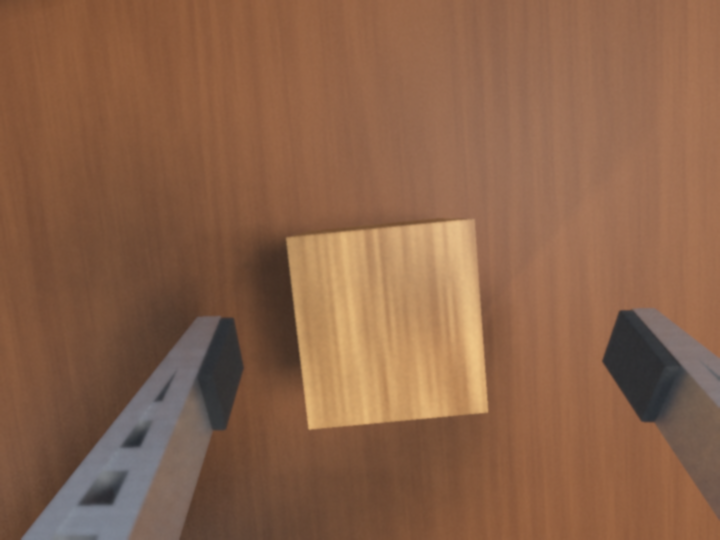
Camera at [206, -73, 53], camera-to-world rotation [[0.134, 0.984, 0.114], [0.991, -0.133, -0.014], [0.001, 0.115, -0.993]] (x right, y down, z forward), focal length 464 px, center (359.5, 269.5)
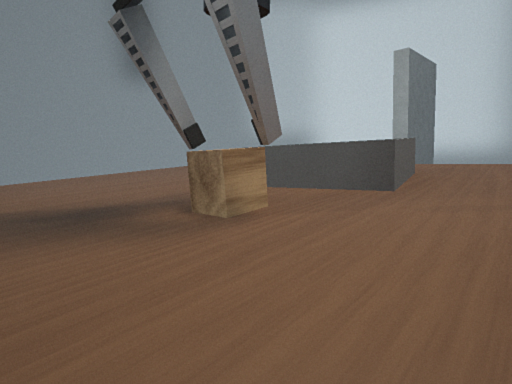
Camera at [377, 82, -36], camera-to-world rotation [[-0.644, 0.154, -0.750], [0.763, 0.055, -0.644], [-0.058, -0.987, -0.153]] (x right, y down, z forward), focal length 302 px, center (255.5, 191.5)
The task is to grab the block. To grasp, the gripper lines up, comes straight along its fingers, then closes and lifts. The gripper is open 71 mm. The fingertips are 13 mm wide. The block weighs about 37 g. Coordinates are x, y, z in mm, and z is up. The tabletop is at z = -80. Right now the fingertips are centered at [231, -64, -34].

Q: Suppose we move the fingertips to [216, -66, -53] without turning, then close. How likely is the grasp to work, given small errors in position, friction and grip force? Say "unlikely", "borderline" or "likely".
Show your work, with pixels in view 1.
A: Open fingertips: [242, 256] and [550, 250]
Their height above the table: 27 mm
Way in: clear.
The fingers overlap it by 20 mm from their tips.
Width at the pads: 37 mm
Once gripped, the pads press on it head-on.
Weight: about 37 g
Center of mass: [383, 306]
The pads can hold that.
Answer: likely
